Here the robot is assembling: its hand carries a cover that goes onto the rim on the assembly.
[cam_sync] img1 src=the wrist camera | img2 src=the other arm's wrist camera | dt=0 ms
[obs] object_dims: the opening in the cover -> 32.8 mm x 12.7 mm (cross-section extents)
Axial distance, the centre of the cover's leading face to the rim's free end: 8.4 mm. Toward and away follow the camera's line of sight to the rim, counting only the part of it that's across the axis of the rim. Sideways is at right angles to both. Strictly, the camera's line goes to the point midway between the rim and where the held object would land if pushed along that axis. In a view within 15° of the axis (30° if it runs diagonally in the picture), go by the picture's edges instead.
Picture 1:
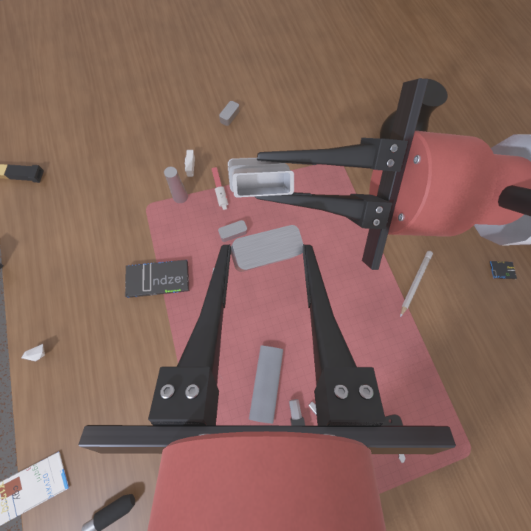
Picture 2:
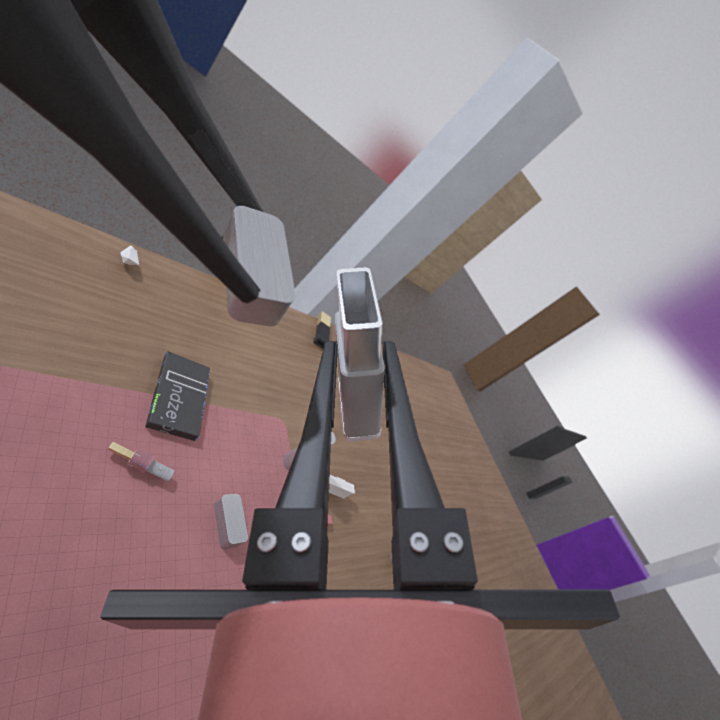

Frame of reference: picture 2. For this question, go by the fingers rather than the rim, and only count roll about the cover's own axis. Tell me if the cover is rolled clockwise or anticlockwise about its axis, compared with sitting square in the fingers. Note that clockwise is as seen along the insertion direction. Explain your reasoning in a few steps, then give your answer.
Across its leading end, its midline runs from (224, 273) to (274, 284)
Square in the fingers, that would run from (225, 267) to (274, 289)
So it's rolled about 17° anticlockwise
Answer: anticlockwise
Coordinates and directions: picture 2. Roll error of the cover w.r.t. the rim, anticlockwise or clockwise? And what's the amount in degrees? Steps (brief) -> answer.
Across its leading end, its midline runs from (224, 273) to (274, 284)
Matched to the rim, that would run from (224, 270) to (274, 287)
So it's rolled about 9° anticlockwise
Answer: anticlockwise, 9°
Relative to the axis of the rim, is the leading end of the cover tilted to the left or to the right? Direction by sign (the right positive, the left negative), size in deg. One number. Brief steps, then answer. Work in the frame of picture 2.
Leading end at (250, 278)
10 mm back along its center line: (261, 257)
If it were straight, that would be at (243, 251)
The difference has a component of 16.9 px to the right
At about 3.39 px/mm, that's 16.9 / 3.39 = 5.0 mm
Its rear end leans asin(5.0 / 10) = 30° that way, so its leading end points to the left
Answer: -30
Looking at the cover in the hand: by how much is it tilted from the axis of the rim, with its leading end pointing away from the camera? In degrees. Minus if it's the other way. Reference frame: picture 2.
+12
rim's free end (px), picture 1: (263, 184)
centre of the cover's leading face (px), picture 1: (263, 250)
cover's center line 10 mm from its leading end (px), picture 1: (268, 247)
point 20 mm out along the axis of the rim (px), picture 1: (268, 191)
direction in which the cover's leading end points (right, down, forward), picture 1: [-0.23, 0.12, 0.97]
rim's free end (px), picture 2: (357, 295)
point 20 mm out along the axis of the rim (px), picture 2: (357, 242)
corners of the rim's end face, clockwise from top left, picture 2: (336, 269), (369, 267), (382, 326), (343, 329)
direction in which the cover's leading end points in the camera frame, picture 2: [-0.52, 0.51, 0.69]
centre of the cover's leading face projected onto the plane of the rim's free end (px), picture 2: (255, 299)
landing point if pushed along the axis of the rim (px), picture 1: (262, 245)
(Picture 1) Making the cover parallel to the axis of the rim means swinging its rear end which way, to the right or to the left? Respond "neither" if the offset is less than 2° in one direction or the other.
left
